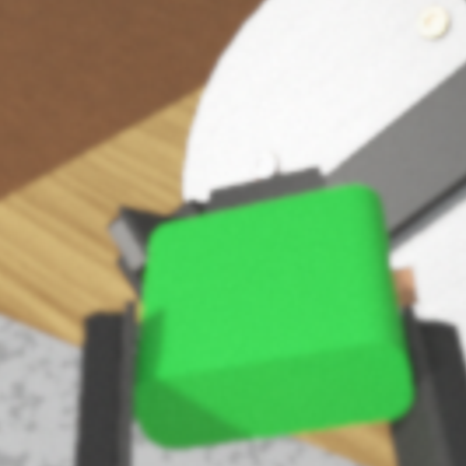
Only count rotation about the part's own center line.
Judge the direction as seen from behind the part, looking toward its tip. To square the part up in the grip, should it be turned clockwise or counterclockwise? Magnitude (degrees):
clockwise, 18.7 degrees
